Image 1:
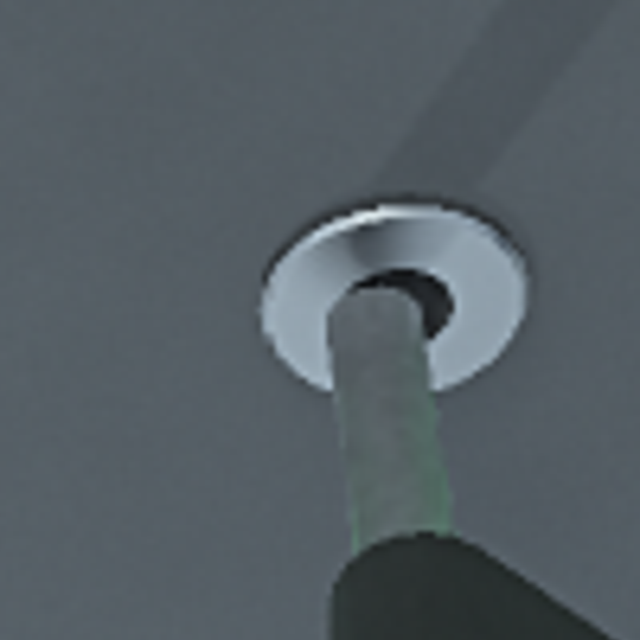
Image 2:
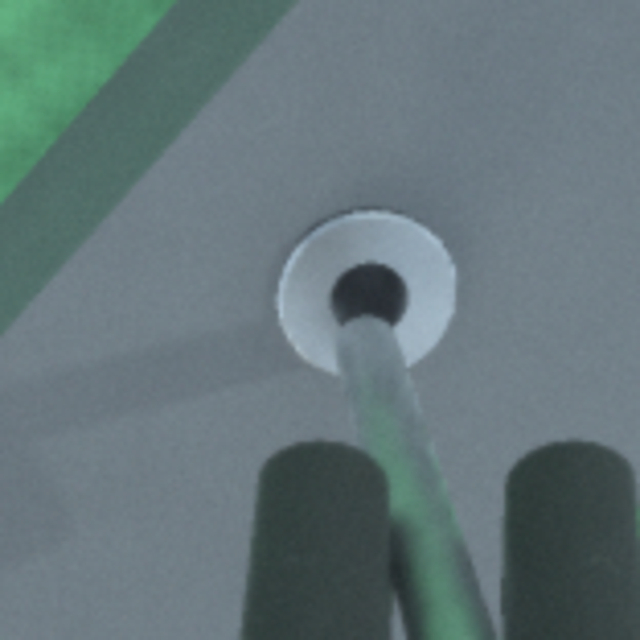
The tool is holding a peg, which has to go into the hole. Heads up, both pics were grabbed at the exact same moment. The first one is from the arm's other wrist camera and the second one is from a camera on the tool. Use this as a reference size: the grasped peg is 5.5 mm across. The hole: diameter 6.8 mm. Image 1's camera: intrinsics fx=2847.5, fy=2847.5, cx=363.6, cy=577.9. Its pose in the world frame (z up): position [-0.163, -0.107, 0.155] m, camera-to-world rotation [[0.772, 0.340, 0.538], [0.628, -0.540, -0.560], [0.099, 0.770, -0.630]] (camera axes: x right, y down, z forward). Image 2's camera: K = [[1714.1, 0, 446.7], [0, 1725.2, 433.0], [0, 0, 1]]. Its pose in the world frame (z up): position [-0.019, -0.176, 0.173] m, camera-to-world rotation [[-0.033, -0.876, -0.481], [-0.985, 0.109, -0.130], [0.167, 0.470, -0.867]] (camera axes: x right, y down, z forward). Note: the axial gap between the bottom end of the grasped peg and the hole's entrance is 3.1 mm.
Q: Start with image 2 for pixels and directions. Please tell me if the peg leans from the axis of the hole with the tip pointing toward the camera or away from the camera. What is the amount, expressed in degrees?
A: 0°
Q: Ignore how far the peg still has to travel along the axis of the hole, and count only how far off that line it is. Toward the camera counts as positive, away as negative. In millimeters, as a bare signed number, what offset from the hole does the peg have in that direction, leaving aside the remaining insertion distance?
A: -2.6
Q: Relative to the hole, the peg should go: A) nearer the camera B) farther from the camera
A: A
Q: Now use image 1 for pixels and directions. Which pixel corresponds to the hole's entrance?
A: (395, 311)
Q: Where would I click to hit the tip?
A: (373, 321)
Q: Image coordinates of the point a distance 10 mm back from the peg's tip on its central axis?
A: (392, 453)
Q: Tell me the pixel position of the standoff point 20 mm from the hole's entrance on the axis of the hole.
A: (436, 579)
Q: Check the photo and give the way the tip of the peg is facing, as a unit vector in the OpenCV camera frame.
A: [-0.10, -0.77, 0.63]
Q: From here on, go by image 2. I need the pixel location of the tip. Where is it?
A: (365, 346)
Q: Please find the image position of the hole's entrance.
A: (369, 299)
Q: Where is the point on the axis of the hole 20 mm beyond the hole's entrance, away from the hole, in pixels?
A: (403, 407)
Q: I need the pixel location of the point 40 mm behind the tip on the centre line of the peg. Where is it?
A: (443, 611)
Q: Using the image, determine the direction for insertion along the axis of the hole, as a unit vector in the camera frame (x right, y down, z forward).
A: [-0.17, -0.47, 0.87]
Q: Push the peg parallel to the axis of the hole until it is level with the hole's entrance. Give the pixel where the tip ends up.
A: (361, 330)
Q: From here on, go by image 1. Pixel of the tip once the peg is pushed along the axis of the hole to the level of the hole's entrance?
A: (367, 282)
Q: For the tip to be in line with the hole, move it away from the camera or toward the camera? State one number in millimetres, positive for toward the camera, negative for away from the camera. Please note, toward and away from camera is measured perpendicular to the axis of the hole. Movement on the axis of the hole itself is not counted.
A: -2.6
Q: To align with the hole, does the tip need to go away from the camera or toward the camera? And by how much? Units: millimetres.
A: away, 2.6 mm
